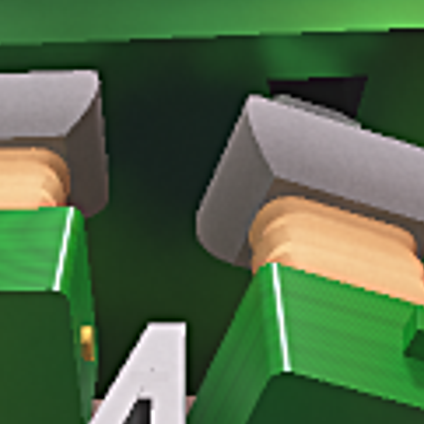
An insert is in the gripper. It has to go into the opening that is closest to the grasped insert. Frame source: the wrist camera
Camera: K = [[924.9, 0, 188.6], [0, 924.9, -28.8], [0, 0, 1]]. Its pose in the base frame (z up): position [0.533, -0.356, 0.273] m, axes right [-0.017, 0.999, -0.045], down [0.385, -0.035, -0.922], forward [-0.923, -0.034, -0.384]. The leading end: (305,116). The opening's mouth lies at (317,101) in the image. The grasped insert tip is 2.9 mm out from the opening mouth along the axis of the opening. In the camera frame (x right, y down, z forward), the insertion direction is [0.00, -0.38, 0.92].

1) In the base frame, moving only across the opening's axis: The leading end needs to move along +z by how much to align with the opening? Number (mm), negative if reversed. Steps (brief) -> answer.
Move right ≈ 2.6 mm, along [-0.02, 0.98, 0.20]
Move farther from the camera ≈ -0.7 mm, along [0.00, 0.20, -0.98]
z: 2.6 × 0.2 + -0.7 × -0.98 = 1.2 mm
=> 1.2
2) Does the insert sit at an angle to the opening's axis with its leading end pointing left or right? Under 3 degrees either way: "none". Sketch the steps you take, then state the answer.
Leading end at (305,116)
50 mm back along its center line: (350,324)
If it were straight, that would be at (350,324)
The difference has a component of 0.0 px right
At about 7.87 px/mm, that's 0.0 / 7.87 = 0.0 mm
Its rear end leans asin(0.0 / 50) = 0° that way
=> none
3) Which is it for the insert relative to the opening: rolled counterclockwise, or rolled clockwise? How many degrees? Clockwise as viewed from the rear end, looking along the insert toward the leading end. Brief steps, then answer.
Across its leading end, its midline runs from (277,107) to (333,125)
Matched to the opening, that would run from (274,117) to (336,115)
So it's rolled about 22° clockwise
=> 22 degrees clockwise
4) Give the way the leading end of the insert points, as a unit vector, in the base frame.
[-1.00, -0.02, 0.00]
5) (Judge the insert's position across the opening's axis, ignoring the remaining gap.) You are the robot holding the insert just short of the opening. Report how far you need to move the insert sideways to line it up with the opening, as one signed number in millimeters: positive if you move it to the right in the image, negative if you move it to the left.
+2.6 mm
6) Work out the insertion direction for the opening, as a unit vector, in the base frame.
[-1.00, -0.02, 0.00]
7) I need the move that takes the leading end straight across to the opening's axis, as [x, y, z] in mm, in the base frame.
[0.0, 2.4, 1.3]
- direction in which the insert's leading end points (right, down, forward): [0.00, -0.38, 0.92]
